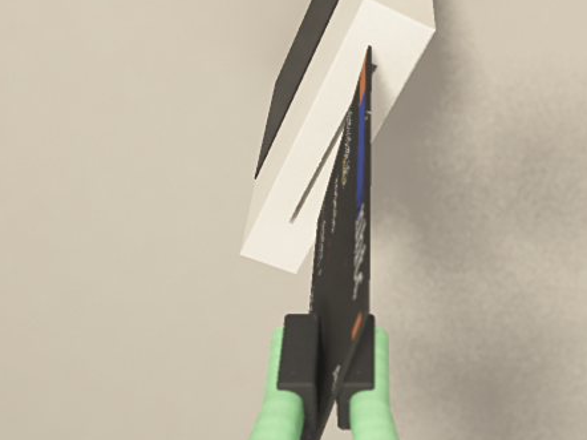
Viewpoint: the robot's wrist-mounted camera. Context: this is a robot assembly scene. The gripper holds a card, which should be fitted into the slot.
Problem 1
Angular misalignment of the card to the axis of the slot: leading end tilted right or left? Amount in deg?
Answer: Left, 1°
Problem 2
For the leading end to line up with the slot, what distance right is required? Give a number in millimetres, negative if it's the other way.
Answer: -3.1
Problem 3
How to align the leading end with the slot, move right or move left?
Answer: Left
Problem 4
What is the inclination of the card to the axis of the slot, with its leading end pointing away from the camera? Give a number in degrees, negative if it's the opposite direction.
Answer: 1
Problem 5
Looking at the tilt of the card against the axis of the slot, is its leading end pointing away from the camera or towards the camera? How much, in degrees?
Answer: Away, 1°
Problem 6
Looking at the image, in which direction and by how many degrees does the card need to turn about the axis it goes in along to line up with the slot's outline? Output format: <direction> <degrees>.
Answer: clockwise 10
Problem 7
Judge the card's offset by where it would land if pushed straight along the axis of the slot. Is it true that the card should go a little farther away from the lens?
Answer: Yes
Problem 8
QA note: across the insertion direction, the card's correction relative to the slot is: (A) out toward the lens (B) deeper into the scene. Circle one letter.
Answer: B
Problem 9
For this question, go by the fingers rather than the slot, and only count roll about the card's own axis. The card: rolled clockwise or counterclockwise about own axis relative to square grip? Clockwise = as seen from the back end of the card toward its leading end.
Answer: Clockwise
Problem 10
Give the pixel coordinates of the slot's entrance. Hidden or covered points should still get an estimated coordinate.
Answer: [329, 151]
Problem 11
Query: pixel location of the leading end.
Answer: [342, 140]
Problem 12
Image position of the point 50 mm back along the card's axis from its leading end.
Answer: [334, 275]
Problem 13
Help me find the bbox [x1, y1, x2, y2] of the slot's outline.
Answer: [289, 67, 375, 222]
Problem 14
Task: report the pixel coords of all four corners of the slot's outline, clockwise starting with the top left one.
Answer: [370, 67], [375, 69], [294, 222], [289, 220]
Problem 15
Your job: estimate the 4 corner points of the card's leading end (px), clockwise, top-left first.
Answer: [366, 49], [370, 50], [321, 217], [318, 216]
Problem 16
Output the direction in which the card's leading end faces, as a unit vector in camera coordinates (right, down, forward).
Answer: [0.00, -0.67, 0.75]
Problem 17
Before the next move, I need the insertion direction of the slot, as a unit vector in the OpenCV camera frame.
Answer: [0.01, -0.67, 0.74]
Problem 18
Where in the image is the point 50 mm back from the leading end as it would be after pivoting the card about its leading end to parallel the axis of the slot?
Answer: [331, 276]
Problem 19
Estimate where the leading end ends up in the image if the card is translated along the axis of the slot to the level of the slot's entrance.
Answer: [342, 137]
